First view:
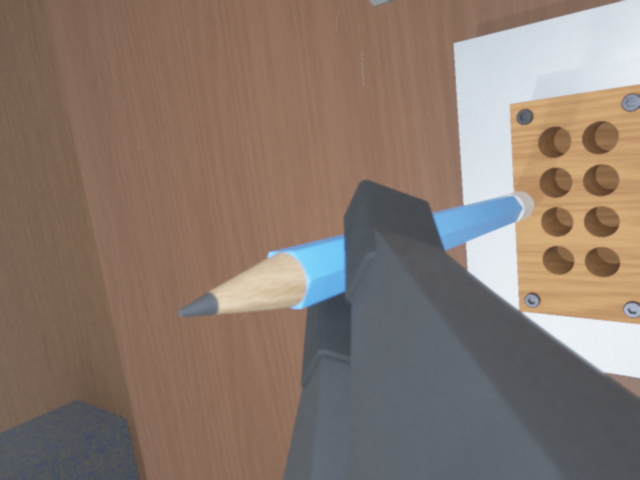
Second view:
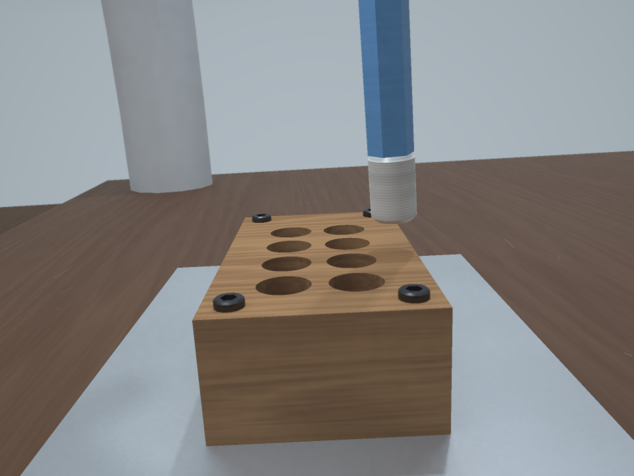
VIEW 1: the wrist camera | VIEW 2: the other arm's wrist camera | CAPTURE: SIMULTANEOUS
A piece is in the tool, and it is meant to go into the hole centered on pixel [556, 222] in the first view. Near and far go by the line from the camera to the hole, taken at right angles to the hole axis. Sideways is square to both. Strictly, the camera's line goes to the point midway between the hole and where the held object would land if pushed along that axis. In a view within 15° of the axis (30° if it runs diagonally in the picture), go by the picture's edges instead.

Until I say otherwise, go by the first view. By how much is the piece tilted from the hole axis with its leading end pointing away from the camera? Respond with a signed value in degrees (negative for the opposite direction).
3
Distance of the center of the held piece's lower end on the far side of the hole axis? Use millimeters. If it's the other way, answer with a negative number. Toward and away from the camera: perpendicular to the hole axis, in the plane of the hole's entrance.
5.7
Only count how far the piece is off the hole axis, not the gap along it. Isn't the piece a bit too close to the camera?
No
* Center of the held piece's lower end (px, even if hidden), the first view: (519, 205)
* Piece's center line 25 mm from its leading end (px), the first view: (497, 212)
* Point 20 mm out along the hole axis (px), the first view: (540, 232)
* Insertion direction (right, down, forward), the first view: [0.63, -0.20, 0.75]
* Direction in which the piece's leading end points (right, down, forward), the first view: [0.60, -0.15, 0.78]
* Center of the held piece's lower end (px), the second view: (394, 218)
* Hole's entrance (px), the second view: (347, 243)
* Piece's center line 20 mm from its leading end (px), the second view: (389, 130)
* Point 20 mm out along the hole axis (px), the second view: (344, 161)
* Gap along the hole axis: 7.3 mm
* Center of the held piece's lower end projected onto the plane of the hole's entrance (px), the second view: (394, 249)
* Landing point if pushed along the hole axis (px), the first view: (526, 202)
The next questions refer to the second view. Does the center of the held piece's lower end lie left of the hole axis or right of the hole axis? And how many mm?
Right, 11.1 mm
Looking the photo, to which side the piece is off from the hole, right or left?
Right
